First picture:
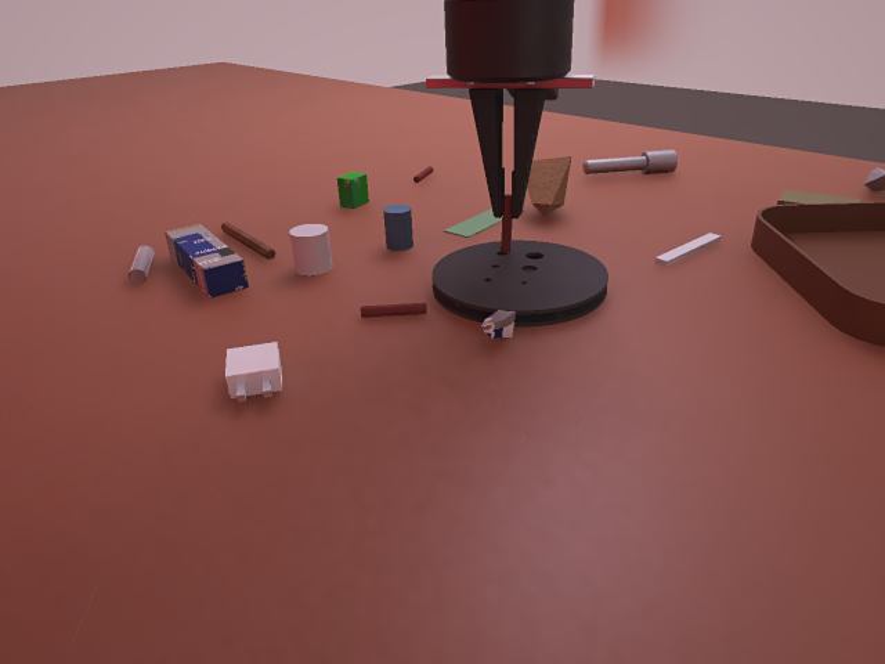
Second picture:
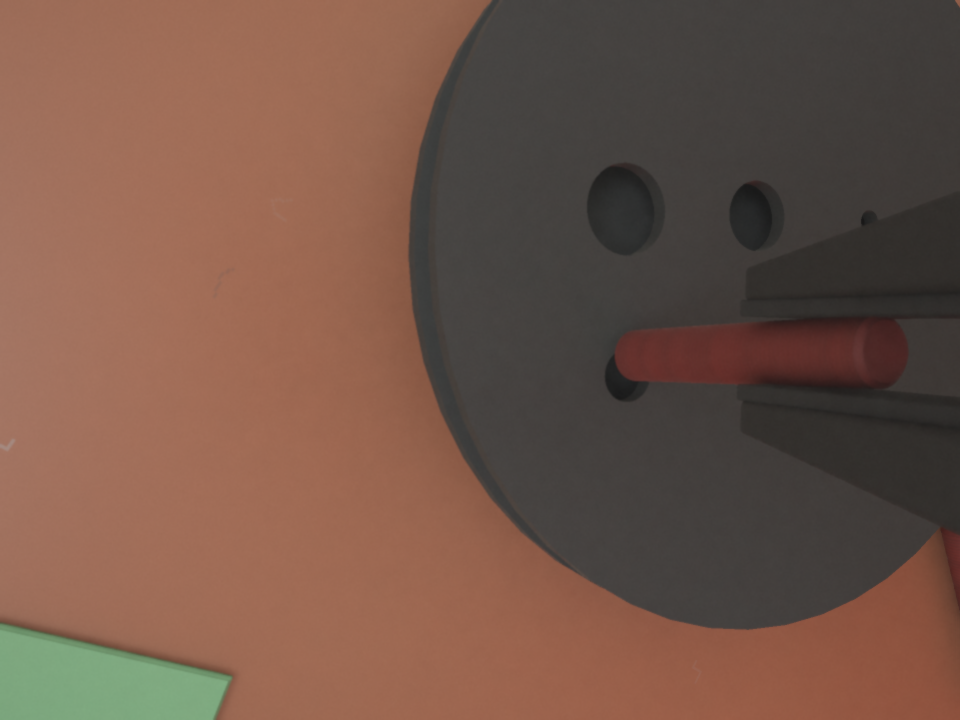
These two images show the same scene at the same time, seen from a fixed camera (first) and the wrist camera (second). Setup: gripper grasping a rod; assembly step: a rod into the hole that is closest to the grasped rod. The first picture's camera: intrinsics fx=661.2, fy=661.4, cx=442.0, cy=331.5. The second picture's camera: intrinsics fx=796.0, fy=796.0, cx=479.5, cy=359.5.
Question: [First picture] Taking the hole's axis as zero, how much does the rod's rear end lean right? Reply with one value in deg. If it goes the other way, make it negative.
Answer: 2.2
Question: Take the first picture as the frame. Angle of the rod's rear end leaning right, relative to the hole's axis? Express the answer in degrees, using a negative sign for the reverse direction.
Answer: 2.2
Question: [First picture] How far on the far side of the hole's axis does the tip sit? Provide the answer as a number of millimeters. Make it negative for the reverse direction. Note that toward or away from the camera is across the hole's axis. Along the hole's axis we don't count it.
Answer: -0.7
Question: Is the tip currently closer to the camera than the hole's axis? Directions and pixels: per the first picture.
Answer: Yes
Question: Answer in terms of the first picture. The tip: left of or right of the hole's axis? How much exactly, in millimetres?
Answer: 2.6 mm right
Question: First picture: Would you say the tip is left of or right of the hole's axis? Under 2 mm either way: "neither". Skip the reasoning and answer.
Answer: Right
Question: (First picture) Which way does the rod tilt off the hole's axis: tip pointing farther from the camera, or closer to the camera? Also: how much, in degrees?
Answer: 0.8° farther
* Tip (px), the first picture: (505, 252)
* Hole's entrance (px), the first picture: (501, 253)
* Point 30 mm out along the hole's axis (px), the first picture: (502, 210)
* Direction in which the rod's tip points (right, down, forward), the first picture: [0.00, 0.87, 0.49]
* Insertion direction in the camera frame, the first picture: [0.04, 0.88, 0.48]
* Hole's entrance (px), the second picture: (627, 375)
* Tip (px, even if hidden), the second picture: (634, 355)
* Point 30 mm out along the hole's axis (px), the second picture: (796, 391)
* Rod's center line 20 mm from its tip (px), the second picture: (738, 353)
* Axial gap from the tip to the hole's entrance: 1.3 mm
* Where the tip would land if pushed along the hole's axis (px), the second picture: (628, 355)
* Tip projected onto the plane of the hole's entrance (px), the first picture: (505, 253)
